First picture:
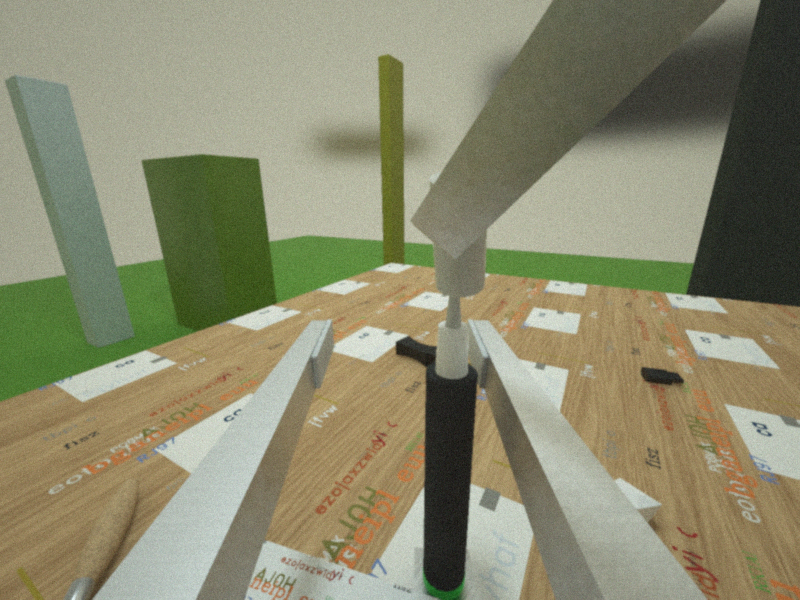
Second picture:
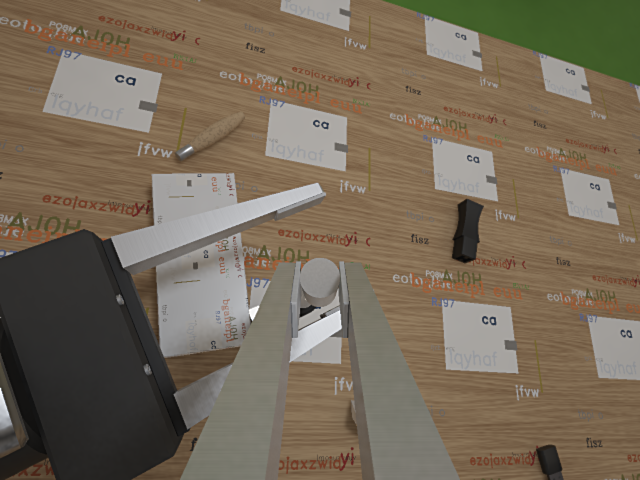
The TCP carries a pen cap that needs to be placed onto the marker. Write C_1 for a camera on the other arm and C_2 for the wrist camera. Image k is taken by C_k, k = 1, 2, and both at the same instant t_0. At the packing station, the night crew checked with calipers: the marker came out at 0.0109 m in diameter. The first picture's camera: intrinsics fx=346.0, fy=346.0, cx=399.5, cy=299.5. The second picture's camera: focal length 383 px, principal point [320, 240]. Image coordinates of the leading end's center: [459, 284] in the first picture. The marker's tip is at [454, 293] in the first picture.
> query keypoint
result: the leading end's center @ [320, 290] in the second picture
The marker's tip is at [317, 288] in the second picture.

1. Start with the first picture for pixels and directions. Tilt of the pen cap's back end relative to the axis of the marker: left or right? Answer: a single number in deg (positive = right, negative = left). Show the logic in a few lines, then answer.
Leading end at [459, 284]
10 mm back along its center line: [459, 255]
If it were straight, that would be at [461, 252]
The difference has a component of 1.6 px left
At about 3.39 px/mm, that's 1.6 / 3.39 = 0.5 mm
Its back end leans asin(0.5 / 10) = 3° that way, so its leading end points right
=> -3
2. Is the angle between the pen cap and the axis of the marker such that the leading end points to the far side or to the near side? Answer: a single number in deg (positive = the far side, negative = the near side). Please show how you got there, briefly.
Leading end at [459, 284]
10 mm back along its center line: [459, 255]
If it were straight, that would be at [461, 252]
The difference has a component of 1.8 px to the near side
At about 0.6 px/mm, that's 1.8 / 0.6 = 3.0 mm
Its back end leans asin(3.0 / 10) = 17° that way, so its leading end points to the far side
=> 17
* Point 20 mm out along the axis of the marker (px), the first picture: [457, 229]
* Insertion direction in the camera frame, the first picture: [0.01, 0.95, 0.31]
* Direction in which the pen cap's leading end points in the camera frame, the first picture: [0.11, 0.82, 0.56]
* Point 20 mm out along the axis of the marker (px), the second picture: [331, 279]
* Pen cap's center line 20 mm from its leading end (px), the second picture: [320, 283]
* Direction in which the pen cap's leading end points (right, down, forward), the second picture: [0.00, 0.27, 0.96]
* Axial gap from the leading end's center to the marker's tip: 3.1 mm
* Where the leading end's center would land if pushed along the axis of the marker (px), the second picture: [318, 291]
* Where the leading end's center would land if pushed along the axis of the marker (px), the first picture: [459, 294]
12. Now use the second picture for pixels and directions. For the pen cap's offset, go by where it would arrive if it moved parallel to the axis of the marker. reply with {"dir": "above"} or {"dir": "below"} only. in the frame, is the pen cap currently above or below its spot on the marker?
{"dir": "below"}
